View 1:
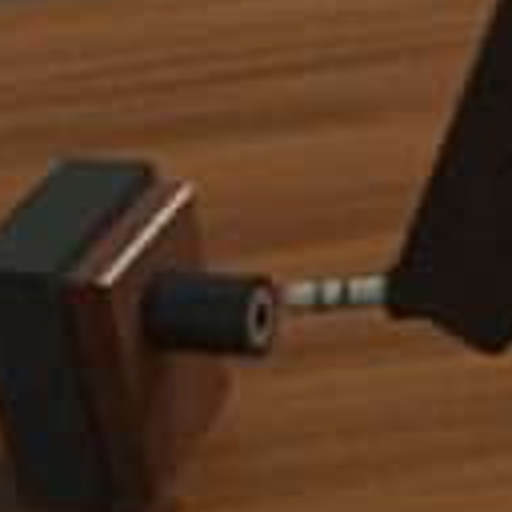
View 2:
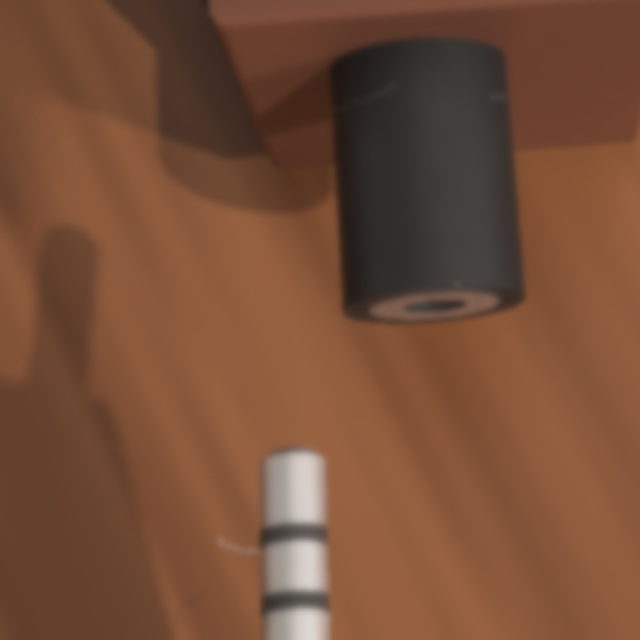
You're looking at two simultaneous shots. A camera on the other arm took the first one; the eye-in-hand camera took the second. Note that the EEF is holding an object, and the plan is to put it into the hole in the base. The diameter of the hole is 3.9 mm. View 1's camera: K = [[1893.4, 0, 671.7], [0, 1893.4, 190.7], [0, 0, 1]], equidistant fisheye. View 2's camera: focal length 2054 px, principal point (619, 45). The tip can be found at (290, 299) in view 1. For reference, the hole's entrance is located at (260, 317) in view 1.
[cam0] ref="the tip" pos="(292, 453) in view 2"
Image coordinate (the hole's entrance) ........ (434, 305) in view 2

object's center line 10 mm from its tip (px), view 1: (364, 294)
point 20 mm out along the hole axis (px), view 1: (405, 327)
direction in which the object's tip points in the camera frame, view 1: [-0.95, 0.09, 0.29]
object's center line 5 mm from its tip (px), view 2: (293, 545)
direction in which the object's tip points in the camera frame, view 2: [-0.09, -0.89, 0.44]
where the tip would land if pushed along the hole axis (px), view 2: (284, 291)
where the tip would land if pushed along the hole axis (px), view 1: (225, 295)
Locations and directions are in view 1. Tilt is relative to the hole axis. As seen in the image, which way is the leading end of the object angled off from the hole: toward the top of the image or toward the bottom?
bottom
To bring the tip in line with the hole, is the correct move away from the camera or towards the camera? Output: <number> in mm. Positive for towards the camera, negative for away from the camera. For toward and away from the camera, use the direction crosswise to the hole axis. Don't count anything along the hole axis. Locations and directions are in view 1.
-11.1
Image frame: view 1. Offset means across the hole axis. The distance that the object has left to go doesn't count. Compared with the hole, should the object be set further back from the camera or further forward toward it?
Further back
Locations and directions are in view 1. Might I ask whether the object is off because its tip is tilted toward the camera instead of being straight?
No
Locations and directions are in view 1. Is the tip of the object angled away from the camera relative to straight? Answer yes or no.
yes
